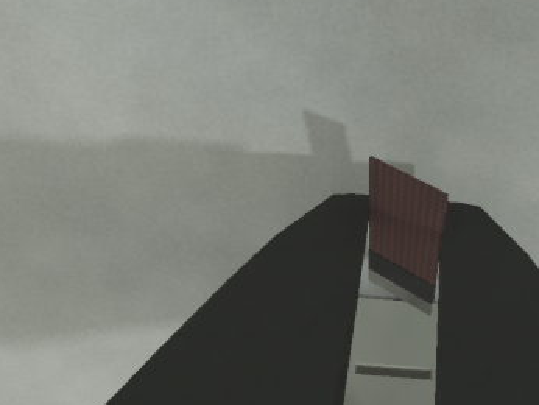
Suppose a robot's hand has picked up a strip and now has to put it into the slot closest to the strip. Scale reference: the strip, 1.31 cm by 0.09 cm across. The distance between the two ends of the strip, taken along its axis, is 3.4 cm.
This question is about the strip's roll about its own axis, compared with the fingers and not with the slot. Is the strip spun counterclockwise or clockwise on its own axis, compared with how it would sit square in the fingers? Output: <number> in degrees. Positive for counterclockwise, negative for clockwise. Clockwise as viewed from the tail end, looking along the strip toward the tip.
-28
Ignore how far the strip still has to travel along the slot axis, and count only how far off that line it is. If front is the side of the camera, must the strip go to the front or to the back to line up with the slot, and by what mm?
To the front, 4.7 mm.
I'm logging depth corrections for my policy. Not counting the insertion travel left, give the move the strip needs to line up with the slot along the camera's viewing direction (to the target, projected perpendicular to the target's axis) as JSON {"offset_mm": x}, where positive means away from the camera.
{"offset_mm": -4.7}
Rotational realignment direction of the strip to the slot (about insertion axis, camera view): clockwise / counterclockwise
counterclockwise
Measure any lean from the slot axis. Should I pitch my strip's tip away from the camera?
No.
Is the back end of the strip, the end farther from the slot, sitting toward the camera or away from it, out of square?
Toward the camera
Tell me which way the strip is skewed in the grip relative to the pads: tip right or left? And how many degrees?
Right, 1°
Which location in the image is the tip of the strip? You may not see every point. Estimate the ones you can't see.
(399, 295)
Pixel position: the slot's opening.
(393, 371)
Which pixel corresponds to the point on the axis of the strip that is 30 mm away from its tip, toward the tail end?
(406, 193)
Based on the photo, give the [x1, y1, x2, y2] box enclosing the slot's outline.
[354, 363, 431, 378]
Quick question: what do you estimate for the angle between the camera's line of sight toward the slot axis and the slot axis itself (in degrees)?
33°
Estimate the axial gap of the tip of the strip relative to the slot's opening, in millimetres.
15.6 mm
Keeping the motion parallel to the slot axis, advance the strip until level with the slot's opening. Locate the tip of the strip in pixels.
(395, 348)
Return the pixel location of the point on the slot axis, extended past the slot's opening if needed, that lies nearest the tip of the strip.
(397, 317)
